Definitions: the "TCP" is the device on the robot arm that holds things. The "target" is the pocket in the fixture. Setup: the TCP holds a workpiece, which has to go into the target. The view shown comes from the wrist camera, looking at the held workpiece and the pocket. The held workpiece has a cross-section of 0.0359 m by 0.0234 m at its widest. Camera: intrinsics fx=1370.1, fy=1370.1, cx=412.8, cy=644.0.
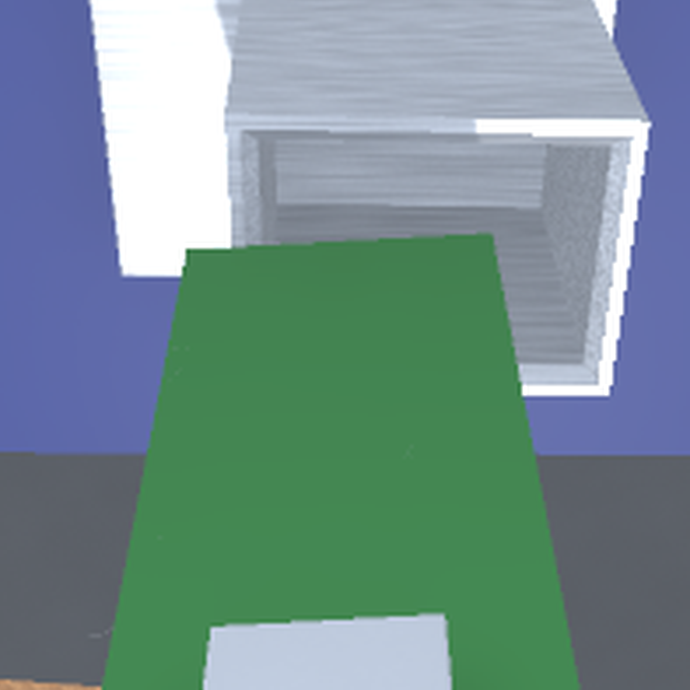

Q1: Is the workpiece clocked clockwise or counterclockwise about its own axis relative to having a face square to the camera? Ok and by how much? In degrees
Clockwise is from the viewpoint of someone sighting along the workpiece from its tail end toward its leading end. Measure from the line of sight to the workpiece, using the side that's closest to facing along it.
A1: Counterclockwise, 4°

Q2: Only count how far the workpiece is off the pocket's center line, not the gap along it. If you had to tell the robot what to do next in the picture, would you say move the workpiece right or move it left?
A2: I'd say move it right.

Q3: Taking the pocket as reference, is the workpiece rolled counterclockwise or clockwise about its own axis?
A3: Counterclockwise

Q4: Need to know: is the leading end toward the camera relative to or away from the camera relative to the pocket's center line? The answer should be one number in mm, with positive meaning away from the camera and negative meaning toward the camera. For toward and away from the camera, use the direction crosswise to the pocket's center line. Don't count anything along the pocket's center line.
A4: 4

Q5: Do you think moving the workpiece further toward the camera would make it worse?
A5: No
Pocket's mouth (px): (431, 266)
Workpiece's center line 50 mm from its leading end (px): (347, 585)
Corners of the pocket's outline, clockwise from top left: (257, 146), (614, 152), (584, 372), (266, 369)
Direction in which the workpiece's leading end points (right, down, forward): [-0.04, -0.66, 0.75]
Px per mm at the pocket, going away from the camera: 7.4
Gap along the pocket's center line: 8 mm
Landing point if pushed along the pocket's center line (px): (345, 301)
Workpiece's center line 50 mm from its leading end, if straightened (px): (351, 589)
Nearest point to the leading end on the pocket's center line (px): (435, 295)
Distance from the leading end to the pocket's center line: 12 mm
